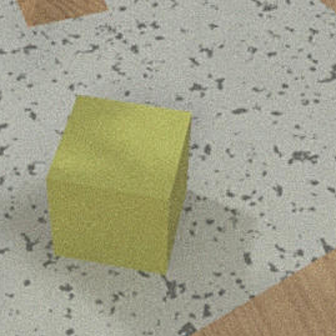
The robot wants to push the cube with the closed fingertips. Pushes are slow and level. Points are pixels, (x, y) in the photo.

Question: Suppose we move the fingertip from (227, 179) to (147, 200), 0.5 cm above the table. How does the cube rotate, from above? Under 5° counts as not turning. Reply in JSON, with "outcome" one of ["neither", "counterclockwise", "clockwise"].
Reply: {"outcome": "counterclockwise"}
